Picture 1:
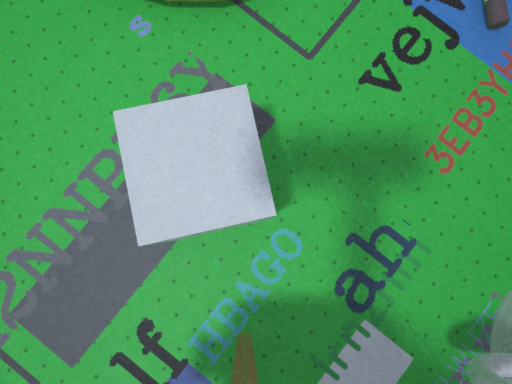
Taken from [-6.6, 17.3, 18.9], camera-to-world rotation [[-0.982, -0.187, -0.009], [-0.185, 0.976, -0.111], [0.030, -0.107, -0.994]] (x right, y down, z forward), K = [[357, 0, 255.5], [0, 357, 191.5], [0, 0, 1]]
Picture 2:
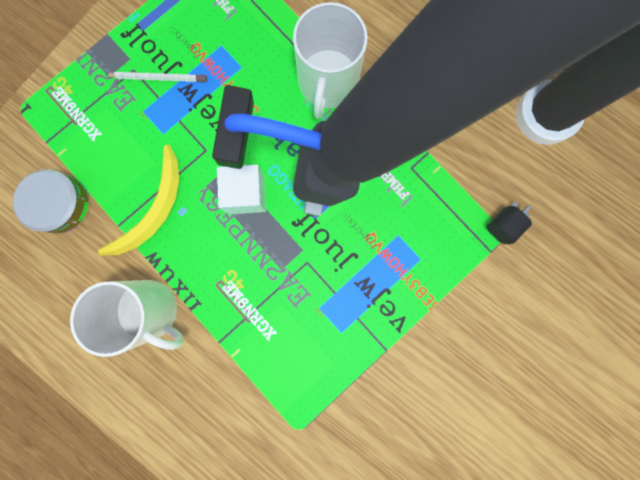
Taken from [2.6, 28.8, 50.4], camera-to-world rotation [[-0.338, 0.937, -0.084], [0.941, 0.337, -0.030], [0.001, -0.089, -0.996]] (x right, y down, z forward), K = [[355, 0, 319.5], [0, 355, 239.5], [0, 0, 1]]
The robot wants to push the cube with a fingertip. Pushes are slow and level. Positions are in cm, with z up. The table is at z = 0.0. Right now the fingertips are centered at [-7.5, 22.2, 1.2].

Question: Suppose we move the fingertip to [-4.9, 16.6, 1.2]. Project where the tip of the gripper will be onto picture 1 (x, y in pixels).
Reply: [212, 210]

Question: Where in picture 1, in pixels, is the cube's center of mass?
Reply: [202, 173]

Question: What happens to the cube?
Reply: It slides along with almost no turn.
